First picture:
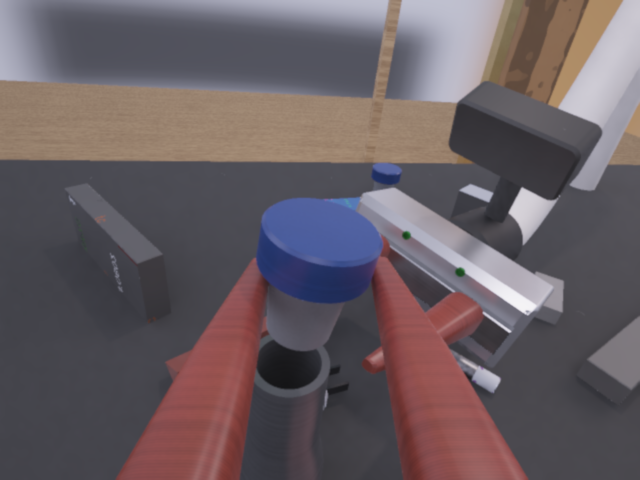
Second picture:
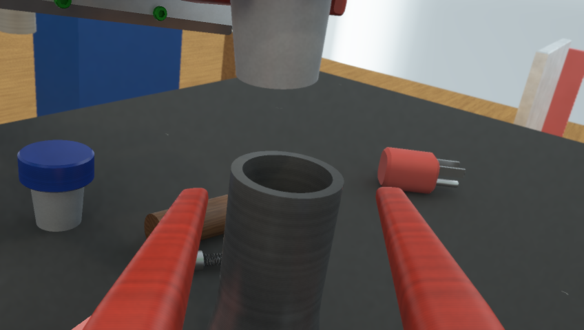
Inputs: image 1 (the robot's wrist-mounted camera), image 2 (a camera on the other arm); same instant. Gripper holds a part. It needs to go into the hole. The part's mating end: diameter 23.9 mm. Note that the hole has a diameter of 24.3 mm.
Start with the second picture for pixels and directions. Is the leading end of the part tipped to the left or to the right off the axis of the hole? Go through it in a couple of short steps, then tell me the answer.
Leading end at (277, 75)
10 mm back along its center line: (279, 36)
If it were straight, that would be at (282, 35)
The difference has a component of 3.1 px to the left
At about 4.08 px/mm, that's 3.1 / 4.08 = 0.8 mm
Its top leans asin(0.8 / 10) = 5° that way, so its leading end points to the right
So: right
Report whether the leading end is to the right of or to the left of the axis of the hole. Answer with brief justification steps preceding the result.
Leading end at (277, 75), hole at (287, 172)
Gap along the axis ≈ 24.9 mm
Pushed straight in, it lands at (265, 165)
Its miss has a component of 23.0 px to the left
Scale that way ≈ 3.72 px/mm
Offset = 23.0 / 3.72 = 6.2 mm
So: left
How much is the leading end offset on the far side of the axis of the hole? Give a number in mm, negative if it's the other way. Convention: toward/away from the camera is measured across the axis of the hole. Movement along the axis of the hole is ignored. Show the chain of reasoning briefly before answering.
The second picture: leading end at (277, 75), hole at (287, 172)
The first picture: leading end at (298, 325), hole at (289, 361)
Let g be the gap along the axis, d the offset away from the second picture's camera, and s the offset to the right in the second picture
s ≈ -6.2 mm
In the second picture it looks 24.0 mm out along the axis: 0.92 g + 0.4 d + 0.01 s = 24.0
In the first picture it looks 11.1 mm out along the axis: 0.65 g - 0.53 d + 0.55 s = 11.1
Solving: g = 24.8 mm, d = 3.1 mm
So: 3.1
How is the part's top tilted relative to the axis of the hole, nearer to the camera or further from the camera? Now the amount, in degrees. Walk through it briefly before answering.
Leading end at (277, 75)
10 mm back along its center line: (279, 36)
If it were straight, that would be at (282, 35)
The difference has a component of 0.6 px nearer to the camera
At about 0.67 px/mm, that's 0.6 / 0.67 = 0.9 mm
Its top leans asin(0.9 / 10) = 5° that way, so its leading end points further from the camera
So: nearer, 5 degrees
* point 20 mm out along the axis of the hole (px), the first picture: (292, 321)
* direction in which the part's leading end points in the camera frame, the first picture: [-0.21, 0.83, 0.52]
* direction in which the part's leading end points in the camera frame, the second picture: [-0.06, 0.89, 0.46]
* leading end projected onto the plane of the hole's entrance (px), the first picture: (293, 376)
